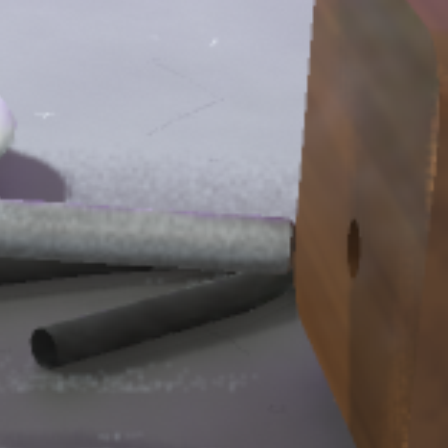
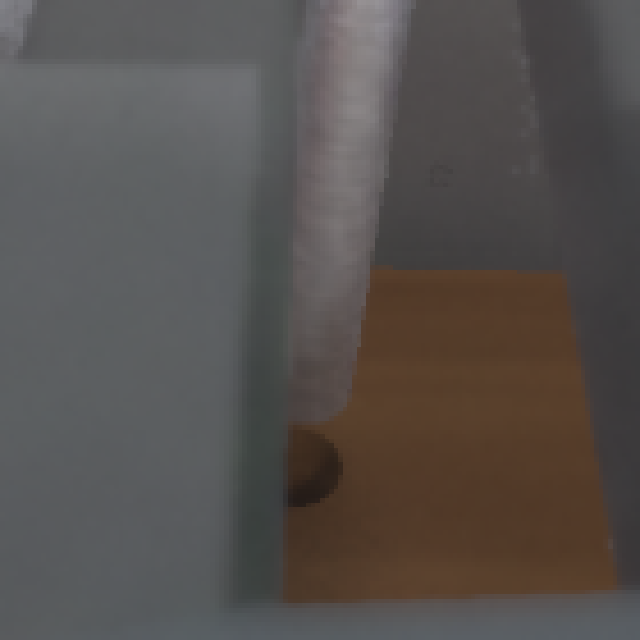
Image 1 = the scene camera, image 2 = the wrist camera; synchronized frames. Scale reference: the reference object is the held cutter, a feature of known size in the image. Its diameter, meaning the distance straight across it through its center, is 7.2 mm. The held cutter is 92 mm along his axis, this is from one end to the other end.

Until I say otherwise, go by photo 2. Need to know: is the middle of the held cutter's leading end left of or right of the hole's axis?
Right
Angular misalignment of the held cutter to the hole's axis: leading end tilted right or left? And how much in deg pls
Left, 6 deg
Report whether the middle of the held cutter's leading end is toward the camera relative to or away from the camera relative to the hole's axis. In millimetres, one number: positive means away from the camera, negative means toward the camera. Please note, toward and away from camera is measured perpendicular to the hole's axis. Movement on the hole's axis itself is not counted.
0.0
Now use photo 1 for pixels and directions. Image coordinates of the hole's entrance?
(353, 248)
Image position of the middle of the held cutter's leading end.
(292, 246)
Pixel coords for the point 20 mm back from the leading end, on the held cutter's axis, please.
(133, 236)
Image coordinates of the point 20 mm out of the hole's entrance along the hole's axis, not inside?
(196, 248)
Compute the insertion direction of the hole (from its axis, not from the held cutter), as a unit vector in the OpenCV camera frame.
[0.95, 0.01, 0.30]
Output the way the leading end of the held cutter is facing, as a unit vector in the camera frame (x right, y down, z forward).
[0.97, 0.07, 0.22]
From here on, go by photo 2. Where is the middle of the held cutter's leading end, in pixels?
(302, 392)
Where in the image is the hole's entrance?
(293, 466)
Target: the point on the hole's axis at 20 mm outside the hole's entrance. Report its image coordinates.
(294, 264)
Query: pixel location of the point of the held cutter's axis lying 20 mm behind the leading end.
(332, 185)
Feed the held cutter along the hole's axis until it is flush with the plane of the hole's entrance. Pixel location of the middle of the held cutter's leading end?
(301, 467)
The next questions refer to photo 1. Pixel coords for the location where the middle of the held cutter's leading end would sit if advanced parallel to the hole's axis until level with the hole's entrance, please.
(352, 246)
